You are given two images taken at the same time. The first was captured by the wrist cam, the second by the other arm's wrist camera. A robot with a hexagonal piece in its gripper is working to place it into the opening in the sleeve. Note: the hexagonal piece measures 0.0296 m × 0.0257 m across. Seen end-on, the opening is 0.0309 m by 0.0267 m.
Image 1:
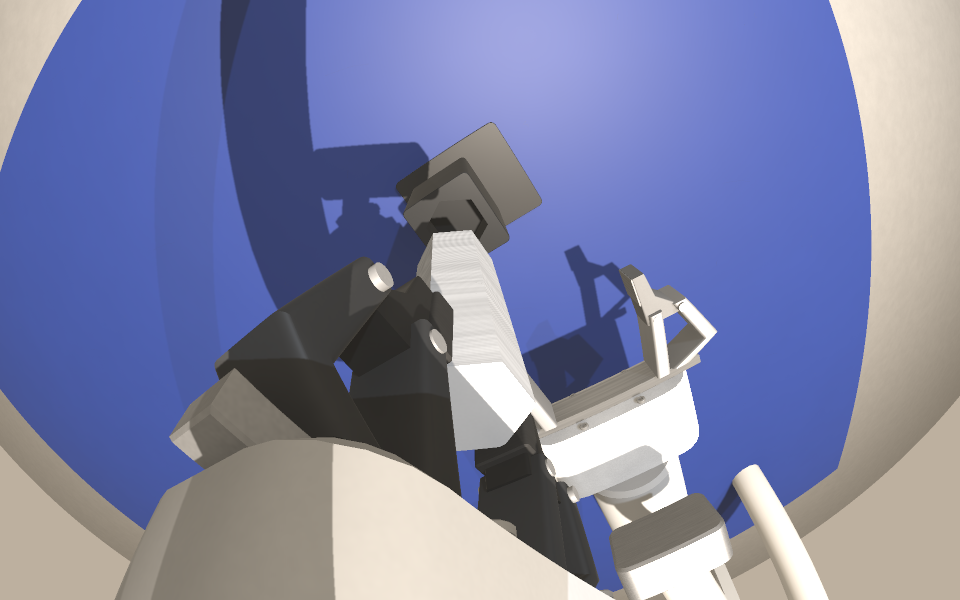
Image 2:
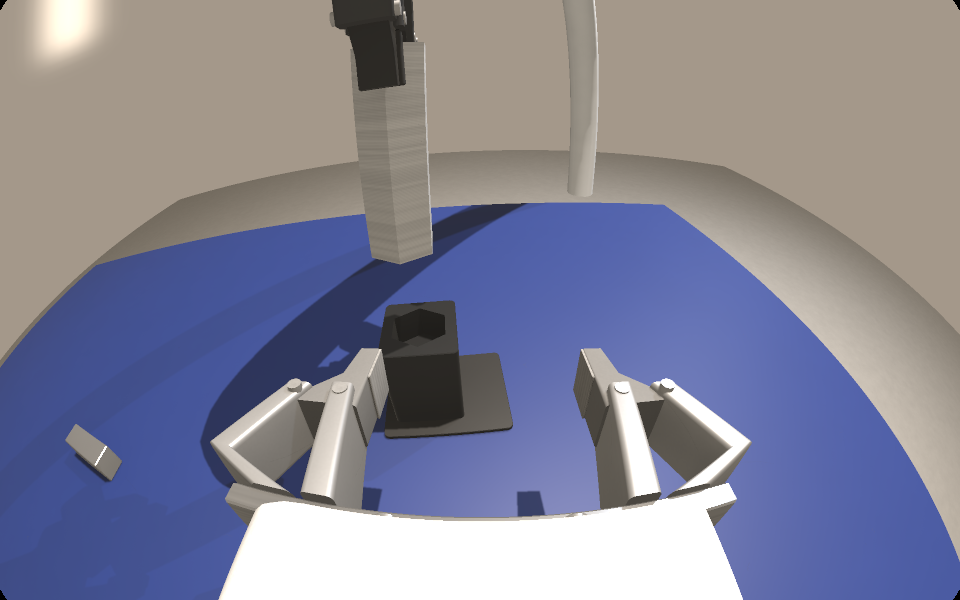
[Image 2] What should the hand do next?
Shift the hexagonal piece 1.6 mm to the right. Then slide it straight in.
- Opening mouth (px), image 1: (457, 226)
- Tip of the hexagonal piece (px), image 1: (454, 262)
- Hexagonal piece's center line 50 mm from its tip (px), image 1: (460, 329)
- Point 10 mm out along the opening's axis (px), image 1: (457, 232)
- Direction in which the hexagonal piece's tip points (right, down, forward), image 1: [-0.09, -0.47, 0.88]
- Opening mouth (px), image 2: (418, 326)
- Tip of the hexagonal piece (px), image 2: (403, 247)
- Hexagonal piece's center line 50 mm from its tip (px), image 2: (393, 132)
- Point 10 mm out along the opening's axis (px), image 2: (416, 310)
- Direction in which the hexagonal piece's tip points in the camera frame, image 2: [-0.01, 0.82, 0.58]
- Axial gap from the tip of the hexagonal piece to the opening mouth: 44.1 mm
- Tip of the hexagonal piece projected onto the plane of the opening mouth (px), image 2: (415, 326)
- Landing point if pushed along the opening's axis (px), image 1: (454, 227)
